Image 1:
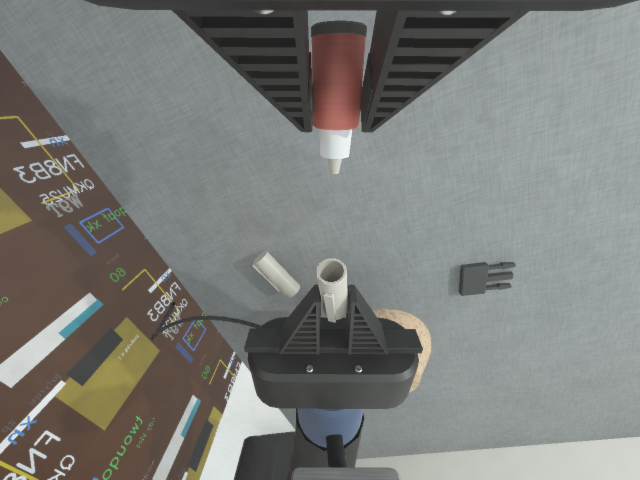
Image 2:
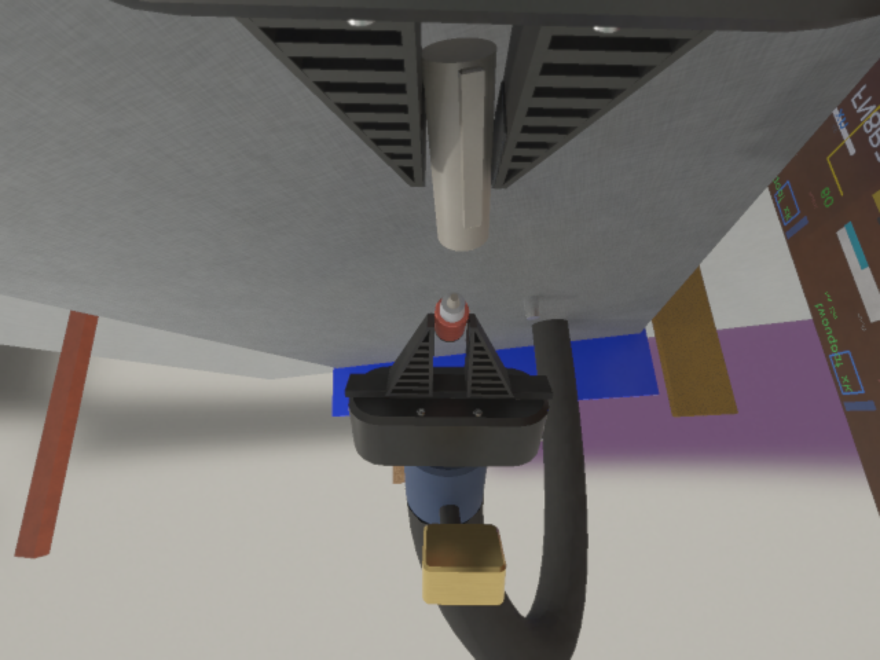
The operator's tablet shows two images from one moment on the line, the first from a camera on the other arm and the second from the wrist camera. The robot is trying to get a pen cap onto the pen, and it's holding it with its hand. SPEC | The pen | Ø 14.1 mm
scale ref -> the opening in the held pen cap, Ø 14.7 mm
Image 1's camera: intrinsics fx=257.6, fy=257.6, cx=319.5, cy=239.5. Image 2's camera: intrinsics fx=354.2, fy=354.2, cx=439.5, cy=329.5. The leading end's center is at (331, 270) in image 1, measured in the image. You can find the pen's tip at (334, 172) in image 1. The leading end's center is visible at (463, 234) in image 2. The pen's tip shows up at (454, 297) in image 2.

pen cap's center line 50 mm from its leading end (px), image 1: (335, 306)
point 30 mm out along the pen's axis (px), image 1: (332, 228)
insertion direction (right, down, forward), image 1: [0.00, -0.85, -0.53]
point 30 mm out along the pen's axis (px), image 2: (458, 270)
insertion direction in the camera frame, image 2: [-0.02, 0.29, 0.96]
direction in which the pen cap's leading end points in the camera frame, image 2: [0.07, 0.60, 0.79]
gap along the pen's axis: 0.0580 m
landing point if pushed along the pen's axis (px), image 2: (453, 297)
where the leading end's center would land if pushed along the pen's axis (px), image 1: (334, 172)
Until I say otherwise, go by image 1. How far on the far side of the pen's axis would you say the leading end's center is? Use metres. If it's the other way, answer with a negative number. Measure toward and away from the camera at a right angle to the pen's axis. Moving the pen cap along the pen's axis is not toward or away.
-0.0001
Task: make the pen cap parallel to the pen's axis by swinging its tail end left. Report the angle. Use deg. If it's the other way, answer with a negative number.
+4
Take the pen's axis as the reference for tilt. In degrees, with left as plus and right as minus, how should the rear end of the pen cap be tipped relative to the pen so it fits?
+4°
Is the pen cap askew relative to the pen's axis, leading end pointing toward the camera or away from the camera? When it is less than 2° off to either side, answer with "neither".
toward
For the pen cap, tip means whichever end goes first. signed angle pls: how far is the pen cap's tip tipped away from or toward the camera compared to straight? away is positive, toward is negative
-20°
